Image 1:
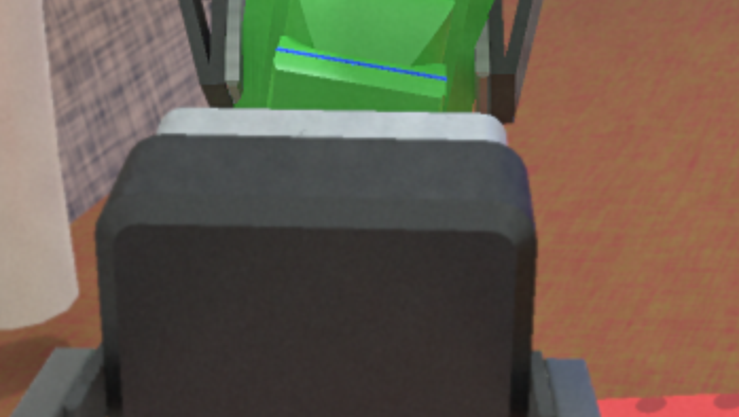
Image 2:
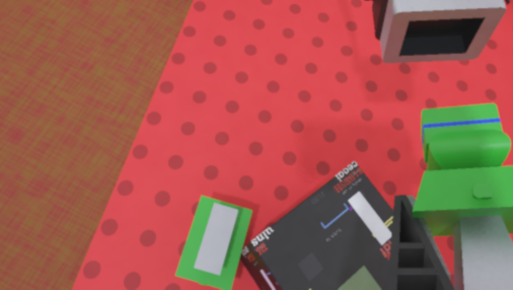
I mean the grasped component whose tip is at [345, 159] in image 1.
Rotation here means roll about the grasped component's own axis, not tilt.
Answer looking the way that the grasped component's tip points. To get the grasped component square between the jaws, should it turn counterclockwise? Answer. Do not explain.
No

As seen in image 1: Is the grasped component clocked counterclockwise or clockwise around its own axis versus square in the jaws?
Clockwise

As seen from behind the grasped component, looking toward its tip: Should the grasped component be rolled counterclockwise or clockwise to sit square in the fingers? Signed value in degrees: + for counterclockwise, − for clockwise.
-13
